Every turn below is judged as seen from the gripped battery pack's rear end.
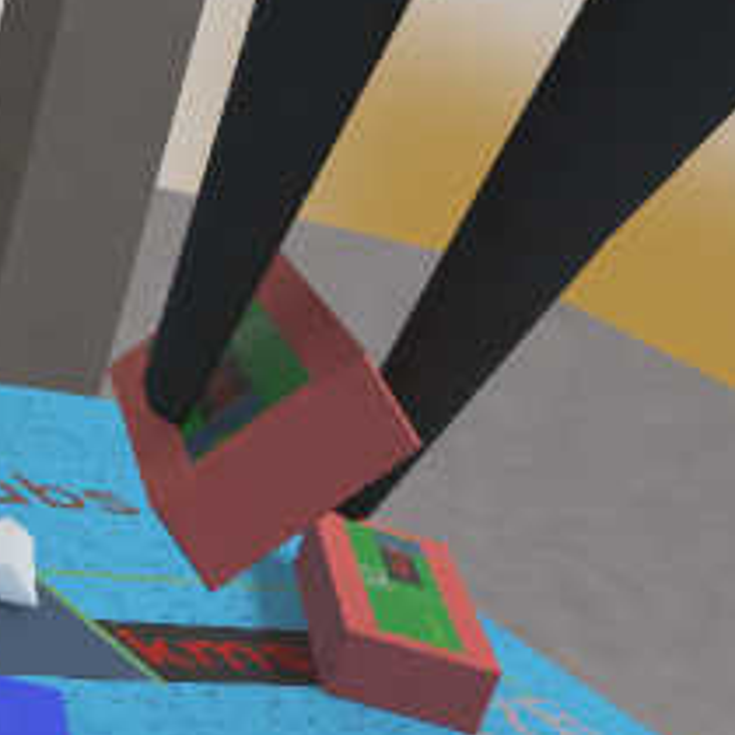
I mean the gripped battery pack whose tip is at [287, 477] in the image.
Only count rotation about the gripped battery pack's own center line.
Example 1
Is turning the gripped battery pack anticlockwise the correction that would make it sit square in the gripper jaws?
no

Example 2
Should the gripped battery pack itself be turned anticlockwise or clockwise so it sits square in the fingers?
clockwise
